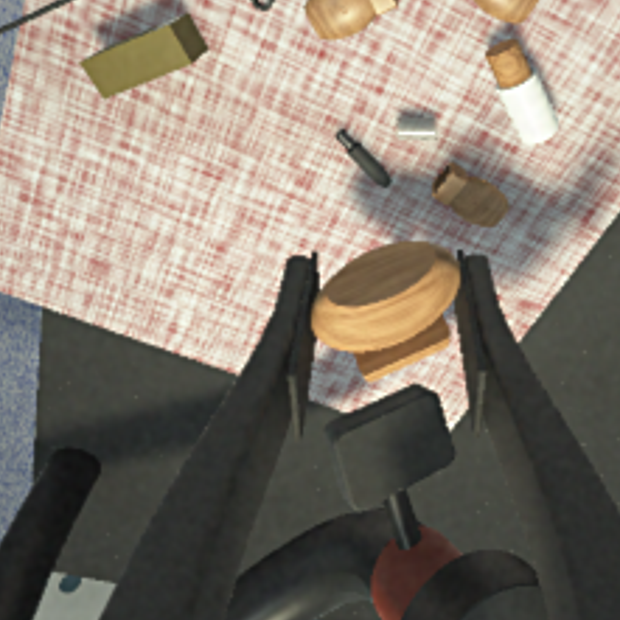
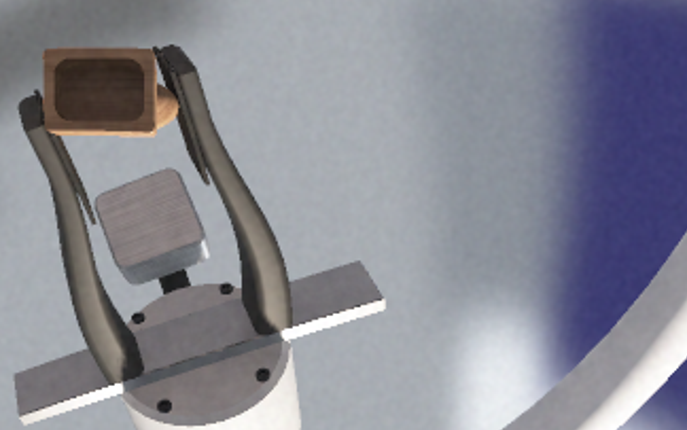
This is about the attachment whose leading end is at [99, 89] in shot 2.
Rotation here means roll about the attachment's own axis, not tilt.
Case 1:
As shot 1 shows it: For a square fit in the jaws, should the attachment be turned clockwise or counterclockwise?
clockwise
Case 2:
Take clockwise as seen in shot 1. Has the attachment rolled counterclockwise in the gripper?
yes
